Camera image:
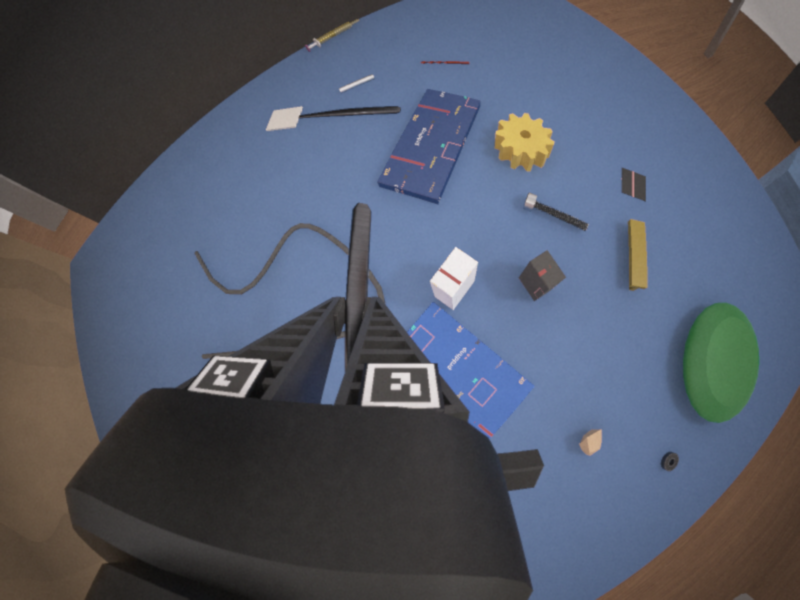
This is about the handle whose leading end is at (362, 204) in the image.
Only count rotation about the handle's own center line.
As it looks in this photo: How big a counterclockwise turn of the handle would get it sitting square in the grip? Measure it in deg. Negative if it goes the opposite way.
21

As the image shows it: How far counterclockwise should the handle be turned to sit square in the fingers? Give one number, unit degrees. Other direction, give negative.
21

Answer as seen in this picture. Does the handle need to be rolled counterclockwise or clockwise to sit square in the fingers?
counterclockwise
